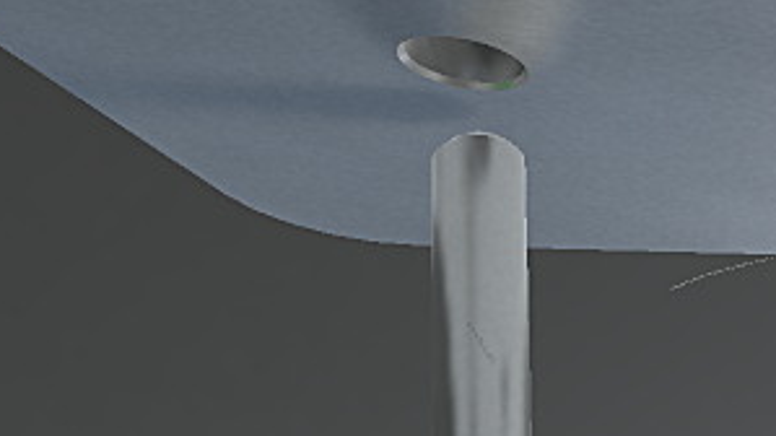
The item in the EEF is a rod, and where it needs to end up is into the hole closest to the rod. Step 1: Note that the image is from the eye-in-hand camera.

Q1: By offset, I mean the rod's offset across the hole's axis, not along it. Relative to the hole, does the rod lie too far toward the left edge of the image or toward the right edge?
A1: It lies too far toward the right edge.
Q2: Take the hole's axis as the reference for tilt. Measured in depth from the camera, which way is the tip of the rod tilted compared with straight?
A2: Away from the camera
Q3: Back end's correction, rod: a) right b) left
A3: b
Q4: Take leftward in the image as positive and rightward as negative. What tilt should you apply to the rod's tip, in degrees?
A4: -9°
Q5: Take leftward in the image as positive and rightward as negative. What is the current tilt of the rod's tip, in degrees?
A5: 9°
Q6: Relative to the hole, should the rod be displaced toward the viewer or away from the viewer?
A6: Toward the viewer
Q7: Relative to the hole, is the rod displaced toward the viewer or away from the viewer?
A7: Away from the viewer
